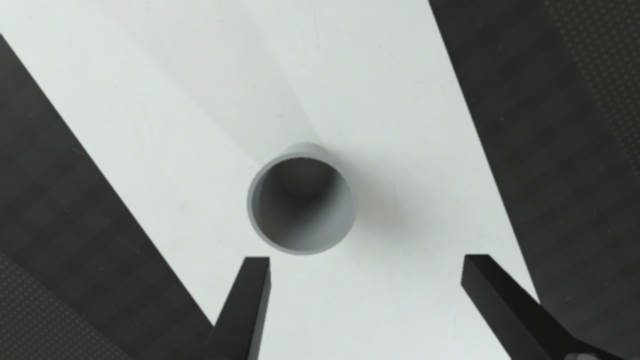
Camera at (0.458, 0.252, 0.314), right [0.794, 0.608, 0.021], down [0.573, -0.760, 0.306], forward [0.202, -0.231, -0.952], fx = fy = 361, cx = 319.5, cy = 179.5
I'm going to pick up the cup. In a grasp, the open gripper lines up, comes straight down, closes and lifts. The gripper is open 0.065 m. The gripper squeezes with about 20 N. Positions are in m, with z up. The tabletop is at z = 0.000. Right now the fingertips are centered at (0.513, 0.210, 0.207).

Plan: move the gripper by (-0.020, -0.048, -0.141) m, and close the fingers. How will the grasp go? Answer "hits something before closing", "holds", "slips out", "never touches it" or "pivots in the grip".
holds

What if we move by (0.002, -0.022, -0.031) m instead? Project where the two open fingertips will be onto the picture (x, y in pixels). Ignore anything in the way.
(252, 271) and (402, 269)

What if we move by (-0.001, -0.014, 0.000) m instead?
(245, 298) and (433, 296)

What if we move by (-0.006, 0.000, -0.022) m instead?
(263, 232) and (428, 231)

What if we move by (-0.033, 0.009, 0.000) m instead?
(200, 195) and (407, 194)

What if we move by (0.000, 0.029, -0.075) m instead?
(318, 153) and (444, 153)

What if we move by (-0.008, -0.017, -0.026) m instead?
(238, 256) and (395, 255)
